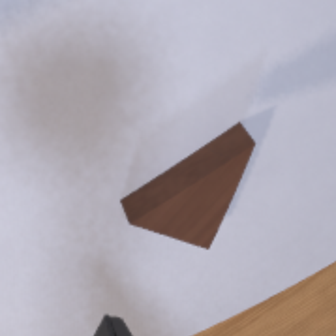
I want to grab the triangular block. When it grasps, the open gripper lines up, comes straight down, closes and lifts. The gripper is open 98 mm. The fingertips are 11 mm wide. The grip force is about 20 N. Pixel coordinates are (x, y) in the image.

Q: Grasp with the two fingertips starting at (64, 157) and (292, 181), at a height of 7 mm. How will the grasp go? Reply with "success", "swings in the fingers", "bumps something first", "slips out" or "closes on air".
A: success
